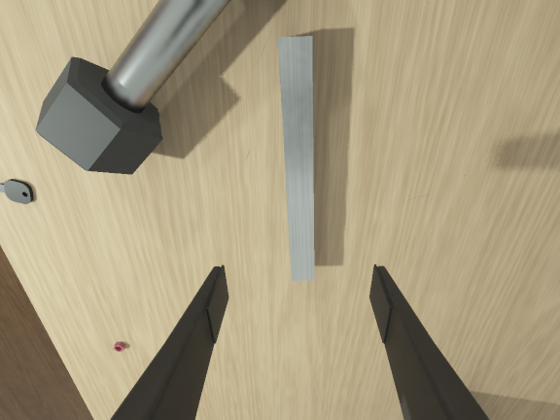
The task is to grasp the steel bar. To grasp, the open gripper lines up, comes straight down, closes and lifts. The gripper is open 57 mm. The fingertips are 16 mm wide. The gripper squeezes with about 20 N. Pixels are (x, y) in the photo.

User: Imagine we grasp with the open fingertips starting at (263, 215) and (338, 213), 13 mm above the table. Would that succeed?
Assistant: Yes
